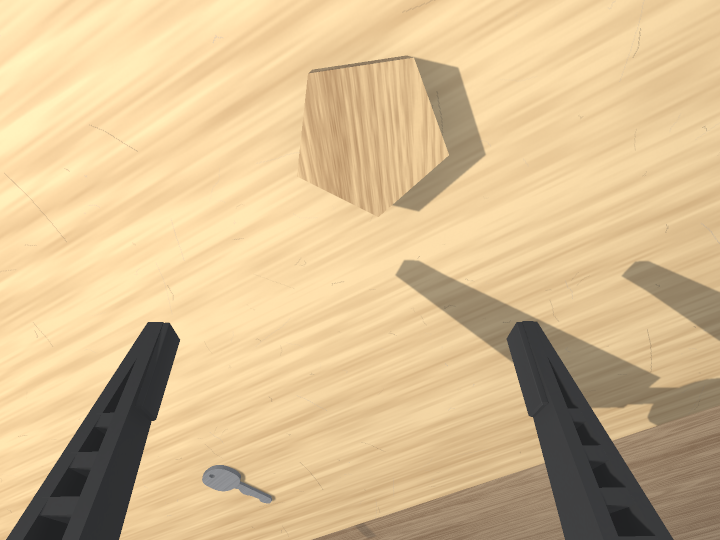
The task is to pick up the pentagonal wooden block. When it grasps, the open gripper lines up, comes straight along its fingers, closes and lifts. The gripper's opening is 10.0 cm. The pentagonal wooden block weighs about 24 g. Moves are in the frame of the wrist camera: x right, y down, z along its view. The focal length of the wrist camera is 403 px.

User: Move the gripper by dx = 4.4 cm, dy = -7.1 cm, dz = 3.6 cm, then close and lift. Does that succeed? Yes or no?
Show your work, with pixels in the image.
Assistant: Open fingertips: (332, 131) and (587, 135)
Their height above the table: 1.0 cm
Way in: a finger hits the pentagonal wooden block at (317, 158).
Answer: No

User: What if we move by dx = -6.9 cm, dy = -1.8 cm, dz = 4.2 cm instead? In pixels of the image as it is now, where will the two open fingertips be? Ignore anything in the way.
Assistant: (51, 270) and (303, 270)

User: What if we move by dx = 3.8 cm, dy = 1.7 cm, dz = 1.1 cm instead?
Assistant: (309, 378) and (613, 376)

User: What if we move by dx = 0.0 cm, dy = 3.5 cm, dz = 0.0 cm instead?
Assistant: (175, 449) and (510, 445)

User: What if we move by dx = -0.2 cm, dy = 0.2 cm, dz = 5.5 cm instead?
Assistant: (230, 316) and (459, 316)
